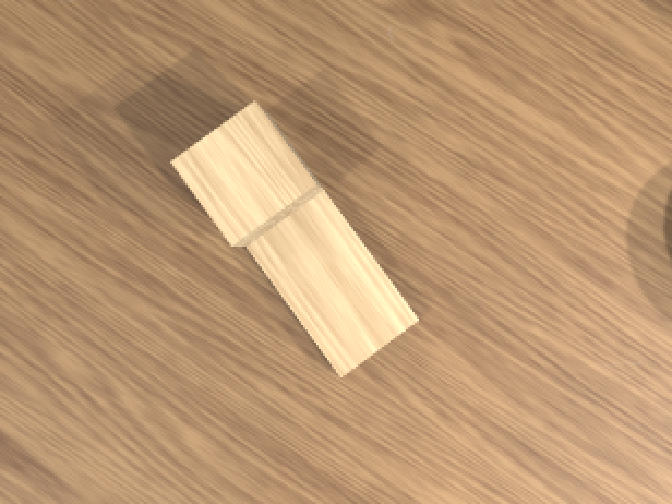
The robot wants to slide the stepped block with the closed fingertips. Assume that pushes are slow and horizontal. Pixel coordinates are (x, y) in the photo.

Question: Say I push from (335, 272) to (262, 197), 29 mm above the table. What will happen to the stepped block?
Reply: It slides along with almost no turn.
